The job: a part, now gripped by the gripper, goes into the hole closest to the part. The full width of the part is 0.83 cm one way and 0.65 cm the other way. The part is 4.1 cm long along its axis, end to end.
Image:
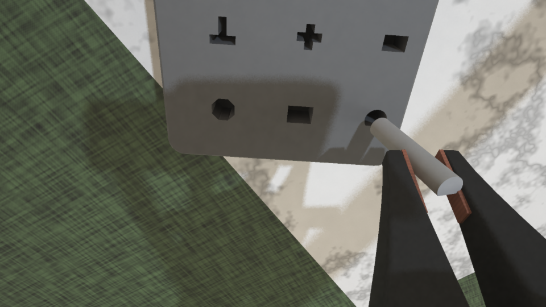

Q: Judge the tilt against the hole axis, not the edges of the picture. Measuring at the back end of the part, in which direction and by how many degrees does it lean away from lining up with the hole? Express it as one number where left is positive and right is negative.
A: -13°

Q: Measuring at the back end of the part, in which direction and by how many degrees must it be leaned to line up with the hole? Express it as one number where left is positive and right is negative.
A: +13°

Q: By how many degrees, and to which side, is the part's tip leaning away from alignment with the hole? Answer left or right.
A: 13 degrees, left
